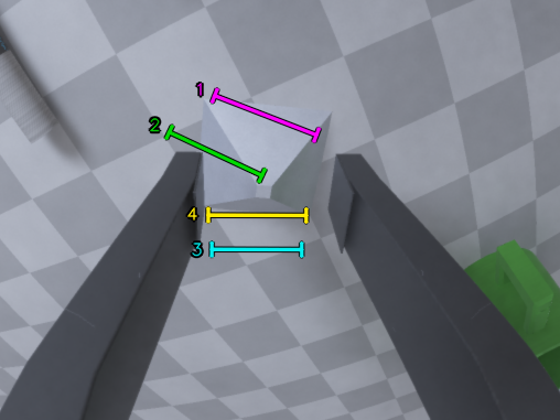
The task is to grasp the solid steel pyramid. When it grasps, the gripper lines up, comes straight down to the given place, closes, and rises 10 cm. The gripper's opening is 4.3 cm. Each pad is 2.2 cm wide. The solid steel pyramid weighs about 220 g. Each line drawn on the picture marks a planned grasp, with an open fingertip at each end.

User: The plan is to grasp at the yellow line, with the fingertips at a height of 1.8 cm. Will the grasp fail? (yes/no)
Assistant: yes
